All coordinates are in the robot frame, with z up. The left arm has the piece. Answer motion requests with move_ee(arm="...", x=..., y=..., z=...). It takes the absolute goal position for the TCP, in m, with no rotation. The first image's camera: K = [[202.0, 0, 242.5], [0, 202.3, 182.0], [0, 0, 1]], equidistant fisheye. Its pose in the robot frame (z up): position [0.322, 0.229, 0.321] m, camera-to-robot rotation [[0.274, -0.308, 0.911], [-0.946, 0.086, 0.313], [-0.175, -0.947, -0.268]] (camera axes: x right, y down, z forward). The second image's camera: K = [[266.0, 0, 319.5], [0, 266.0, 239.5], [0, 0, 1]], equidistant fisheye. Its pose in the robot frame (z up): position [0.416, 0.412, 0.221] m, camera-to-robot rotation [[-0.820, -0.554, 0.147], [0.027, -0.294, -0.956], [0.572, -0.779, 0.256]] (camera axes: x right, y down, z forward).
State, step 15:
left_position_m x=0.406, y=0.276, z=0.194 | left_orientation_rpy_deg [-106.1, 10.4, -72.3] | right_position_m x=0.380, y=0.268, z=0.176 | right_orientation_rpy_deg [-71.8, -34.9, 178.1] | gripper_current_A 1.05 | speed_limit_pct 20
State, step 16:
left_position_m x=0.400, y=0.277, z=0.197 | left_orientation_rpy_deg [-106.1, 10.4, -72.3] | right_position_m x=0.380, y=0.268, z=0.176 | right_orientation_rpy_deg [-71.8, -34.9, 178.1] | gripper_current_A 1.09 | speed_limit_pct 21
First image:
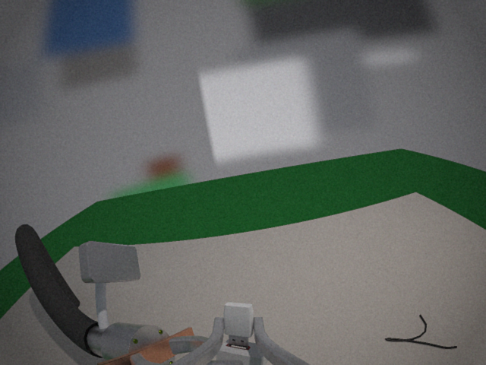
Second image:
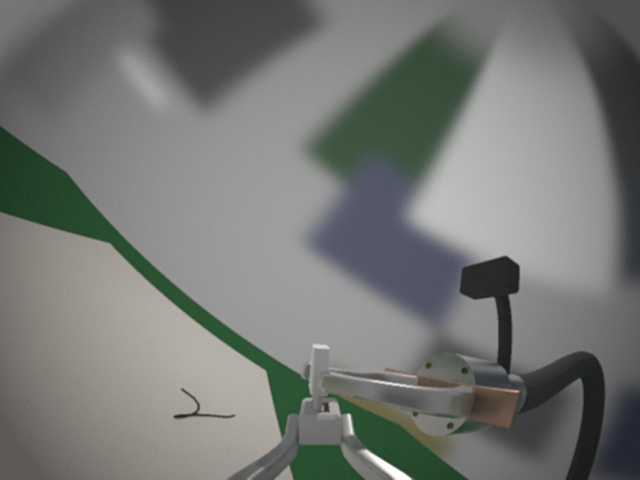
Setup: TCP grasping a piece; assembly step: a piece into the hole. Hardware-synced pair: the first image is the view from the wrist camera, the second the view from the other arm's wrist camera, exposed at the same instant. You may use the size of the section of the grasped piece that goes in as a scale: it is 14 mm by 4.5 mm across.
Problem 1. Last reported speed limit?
21%
